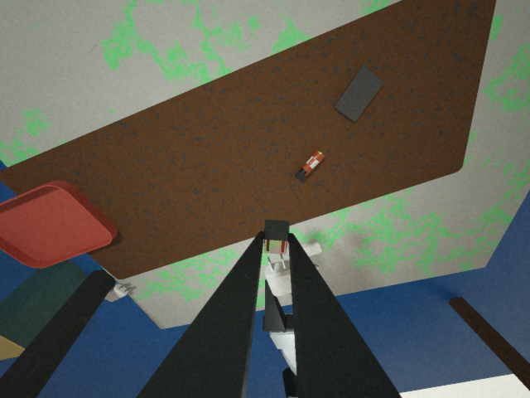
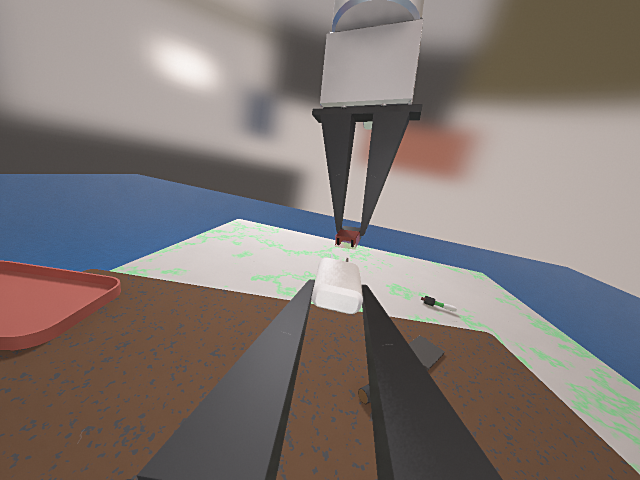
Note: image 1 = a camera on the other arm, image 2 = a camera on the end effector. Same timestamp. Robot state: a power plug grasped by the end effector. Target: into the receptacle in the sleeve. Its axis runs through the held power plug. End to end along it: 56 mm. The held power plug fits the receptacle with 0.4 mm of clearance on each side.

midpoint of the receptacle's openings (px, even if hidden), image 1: (275, 248)
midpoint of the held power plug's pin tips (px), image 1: (274, 257)
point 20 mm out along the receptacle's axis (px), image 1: (274, 262)
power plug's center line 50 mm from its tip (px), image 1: (284, 285)
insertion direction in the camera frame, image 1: [0.02, -0.78, -0.62]
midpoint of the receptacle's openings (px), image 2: (345, 242)
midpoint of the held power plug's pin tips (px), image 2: (338, 259)
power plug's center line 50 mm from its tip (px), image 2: (337, 295)
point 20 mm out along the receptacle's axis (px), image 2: (339, 251)
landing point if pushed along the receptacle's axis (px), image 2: (345, 248)
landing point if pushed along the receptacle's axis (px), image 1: (276, 243)

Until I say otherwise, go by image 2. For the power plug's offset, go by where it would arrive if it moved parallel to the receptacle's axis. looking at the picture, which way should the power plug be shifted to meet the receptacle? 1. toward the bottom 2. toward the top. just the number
2

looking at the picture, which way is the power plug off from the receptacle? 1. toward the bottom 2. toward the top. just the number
1

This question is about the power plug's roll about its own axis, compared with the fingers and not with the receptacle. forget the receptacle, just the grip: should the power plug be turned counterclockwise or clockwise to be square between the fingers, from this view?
counterclockwise

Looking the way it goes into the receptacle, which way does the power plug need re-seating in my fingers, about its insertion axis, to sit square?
Counterclockwise

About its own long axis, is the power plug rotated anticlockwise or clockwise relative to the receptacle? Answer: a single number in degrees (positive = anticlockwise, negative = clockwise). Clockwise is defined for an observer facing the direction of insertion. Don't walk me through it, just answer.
-11

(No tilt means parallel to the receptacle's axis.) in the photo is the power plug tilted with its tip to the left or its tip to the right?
left

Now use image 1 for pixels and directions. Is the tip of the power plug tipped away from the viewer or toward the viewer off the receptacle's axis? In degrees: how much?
0°
